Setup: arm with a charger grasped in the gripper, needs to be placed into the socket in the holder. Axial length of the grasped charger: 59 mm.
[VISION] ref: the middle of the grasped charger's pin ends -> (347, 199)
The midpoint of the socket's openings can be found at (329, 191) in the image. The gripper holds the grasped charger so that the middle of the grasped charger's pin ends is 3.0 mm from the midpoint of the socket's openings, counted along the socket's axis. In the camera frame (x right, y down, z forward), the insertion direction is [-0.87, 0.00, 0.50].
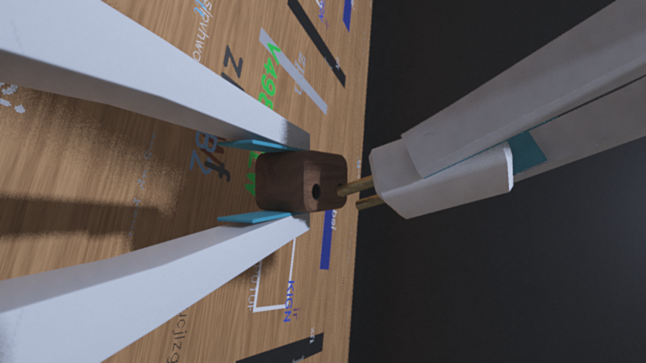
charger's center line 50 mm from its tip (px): (476, 159)
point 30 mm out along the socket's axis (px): (406, 192)
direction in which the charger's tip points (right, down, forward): [-0.87, 0.30, 0.39]
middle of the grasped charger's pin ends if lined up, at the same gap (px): (335, 191)
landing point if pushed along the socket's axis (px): (341, 199)
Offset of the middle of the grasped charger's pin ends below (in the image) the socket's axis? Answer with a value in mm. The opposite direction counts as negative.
+3.2
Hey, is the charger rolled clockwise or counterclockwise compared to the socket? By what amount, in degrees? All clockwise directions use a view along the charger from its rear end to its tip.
clockwise, 20°
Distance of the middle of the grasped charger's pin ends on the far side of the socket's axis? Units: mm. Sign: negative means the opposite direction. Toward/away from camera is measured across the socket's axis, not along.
+10.6
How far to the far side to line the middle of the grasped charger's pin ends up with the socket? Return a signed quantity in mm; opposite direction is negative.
-10.6
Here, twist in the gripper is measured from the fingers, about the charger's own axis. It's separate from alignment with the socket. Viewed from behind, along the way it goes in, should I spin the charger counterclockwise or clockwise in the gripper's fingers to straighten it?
counterclockwise
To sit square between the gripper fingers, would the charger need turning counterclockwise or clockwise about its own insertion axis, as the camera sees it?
Counterclockwise
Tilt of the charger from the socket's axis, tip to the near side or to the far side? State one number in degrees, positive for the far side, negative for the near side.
-5
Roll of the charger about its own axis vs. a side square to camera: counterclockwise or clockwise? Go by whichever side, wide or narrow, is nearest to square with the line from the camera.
clockwise
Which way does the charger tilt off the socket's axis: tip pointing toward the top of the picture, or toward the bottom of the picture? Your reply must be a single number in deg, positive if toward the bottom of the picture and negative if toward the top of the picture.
+18
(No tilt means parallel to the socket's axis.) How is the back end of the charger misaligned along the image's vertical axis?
Tilted up
